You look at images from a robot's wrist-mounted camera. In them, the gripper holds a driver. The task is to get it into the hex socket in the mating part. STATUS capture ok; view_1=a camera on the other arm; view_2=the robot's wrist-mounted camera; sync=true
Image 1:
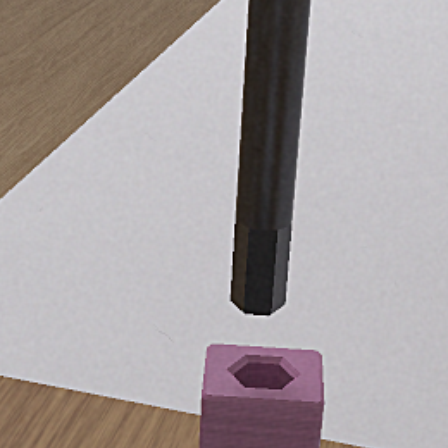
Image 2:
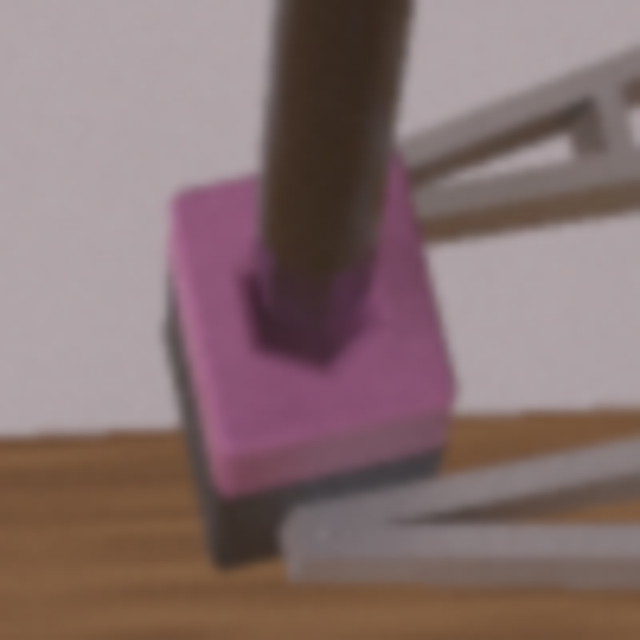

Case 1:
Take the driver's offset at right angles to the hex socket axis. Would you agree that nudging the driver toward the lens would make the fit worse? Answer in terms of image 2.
Yes

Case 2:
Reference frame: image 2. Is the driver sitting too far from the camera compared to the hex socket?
No

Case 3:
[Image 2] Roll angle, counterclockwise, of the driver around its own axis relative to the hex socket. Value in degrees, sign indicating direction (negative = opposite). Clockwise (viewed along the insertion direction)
0

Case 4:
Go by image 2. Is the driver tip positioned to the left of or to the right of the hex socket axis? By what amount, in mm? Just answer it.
0.1 mm left

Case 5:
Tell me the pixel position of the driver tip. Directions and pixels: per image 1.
(257, 305)

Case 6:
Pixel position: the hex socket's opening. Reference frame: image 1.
(263, 371)

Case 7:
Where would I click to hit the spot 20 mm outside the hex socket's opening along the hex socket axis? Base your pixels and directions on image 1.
(277, 200)

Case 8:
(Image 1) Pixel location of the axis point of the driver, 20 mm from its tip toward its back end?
(270, 125)

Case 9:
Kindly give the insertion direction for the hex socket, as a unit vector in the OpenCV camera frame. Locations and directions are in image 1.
[-0.05, 0.88, 0.48]

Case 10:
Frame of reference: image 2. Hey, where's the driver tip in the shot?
(311, 275)

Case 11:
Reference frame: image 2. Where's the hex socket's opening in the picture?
(312, 294)

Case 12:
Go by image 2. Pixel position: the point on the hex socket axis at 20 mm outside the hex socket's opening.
(328, 167)

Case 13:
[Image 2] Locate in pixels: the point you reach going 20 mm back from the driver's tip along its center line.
(327, 142)

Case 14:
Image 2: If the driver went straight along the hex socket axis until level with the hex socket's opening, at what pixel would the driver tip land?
(306, 322)

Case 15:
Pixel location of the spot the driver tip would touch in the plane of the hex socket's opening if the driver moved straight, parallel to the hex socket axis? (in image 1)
(252, 368)

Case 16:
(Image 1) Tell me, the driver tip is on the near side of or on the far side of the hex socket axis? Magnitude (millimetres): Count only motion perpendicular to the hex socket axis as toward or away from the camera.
0.6 mm to the far side

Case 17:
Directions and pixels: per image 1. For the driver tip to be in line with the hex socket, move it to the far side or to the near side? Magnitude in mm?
0.6 mm to the near side
